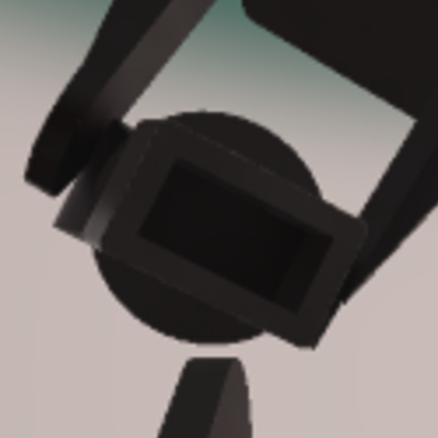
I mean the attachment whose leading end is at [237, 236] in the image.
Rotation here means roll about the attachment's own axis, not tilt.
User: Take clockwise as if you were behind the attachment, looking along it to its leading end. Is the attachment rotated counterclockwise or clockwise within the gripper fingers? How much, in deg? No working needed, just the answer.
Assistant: 4.4 deg clockwise
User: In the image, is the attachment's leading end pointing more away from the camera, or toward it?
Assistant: Toward
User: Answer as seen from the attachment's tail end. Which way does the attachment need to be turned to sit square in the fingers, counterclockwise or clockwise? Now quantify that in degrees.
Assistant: 4.4 deg counterclockwise
